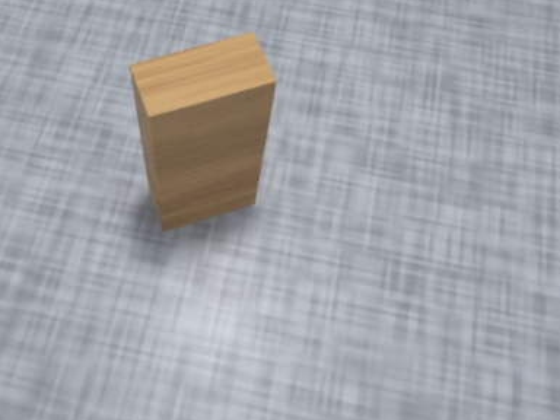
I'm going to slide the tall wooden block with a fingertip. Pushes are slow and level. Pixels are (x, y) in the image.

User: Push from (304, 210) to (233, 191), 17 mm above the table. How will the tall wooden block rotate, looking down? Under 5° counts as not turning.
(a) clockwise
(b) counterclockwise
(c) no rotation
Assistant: b
